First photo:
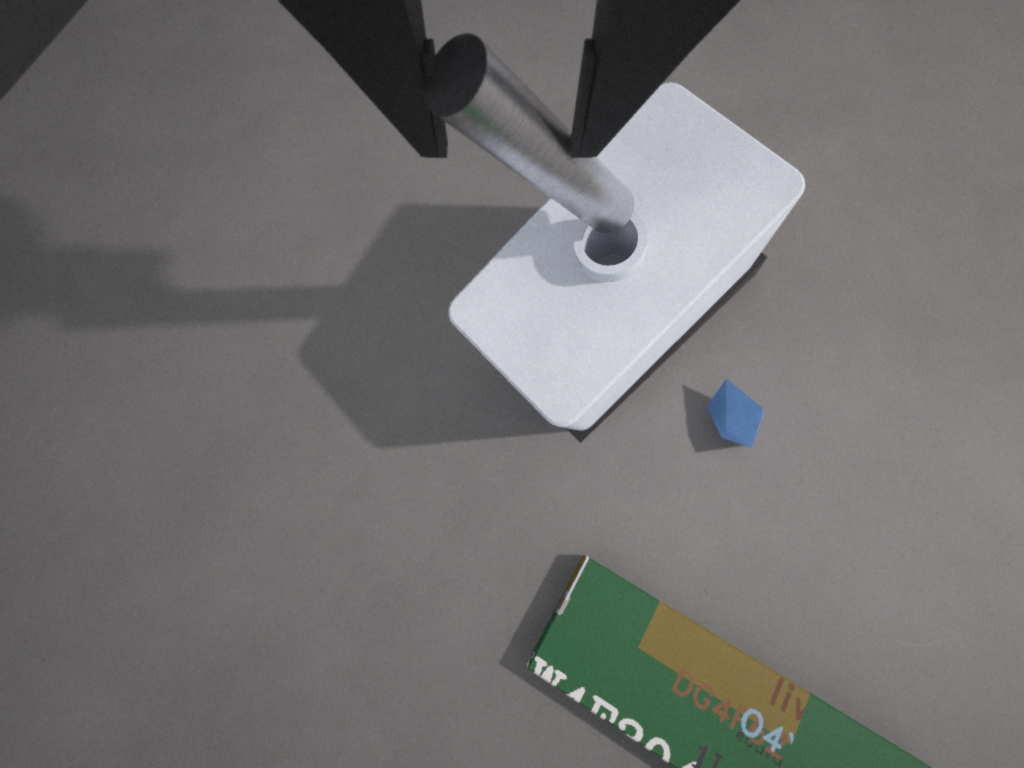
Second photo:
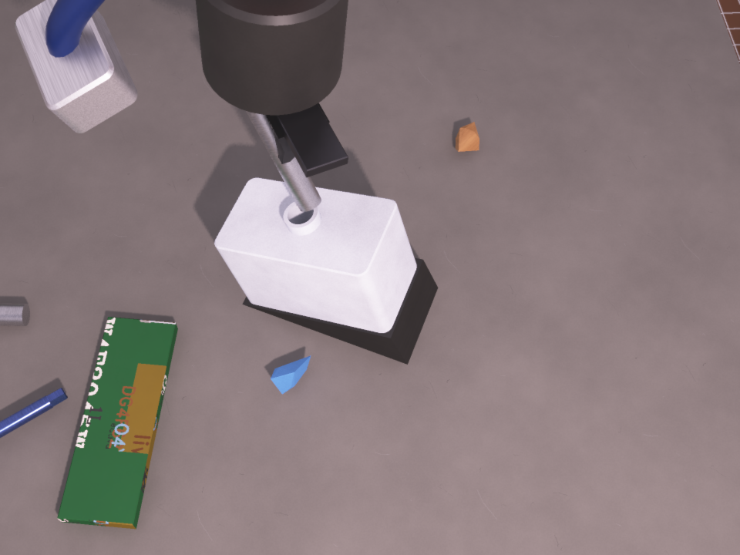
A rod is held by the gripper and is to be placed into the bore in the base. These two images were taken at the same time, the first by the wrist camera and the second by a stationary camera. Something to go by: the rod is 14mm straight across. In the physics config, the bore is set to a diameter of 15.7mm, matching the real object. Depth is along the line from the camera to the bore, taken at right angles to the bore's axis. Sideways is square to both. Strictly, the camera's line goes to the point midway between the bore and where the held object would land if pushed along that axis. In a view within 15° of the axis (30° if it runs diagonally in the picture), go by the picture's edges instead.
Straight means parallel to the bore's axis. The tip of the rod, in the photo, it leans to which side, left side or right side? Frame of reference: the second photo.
right
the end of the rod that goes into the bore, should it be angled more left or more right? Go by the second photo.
left
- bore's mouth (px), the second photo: (300, 213)
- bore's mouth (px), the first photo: (609, 239)
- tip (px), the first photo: (610, 208)
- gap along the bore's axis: 3.6 mm
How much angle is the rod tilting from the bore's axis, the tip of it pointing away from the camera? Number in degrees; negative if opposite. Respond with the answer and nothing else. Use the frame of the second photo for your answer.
-20.7
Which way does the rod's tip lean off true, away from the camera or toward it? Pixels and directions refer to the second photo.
Toward
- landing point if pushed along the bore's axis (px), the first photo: (610, 214)
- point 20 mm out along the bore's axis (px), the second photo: (290, 191)
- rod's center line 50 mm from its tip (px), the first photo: (511, 124)
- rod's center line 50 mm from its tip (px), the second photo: (271, 130)
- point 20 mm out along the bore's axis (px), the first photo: (607, 208)
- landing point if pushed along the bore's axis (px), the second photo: (312, 208)
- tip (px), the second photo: (310, 204)
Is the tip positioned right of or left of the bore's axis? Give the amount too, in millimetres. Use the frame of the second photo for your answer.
right, 7.4 mm
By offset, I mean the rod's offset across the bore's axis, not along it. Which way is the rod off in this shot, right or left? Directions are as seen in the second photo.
It's off to the right.
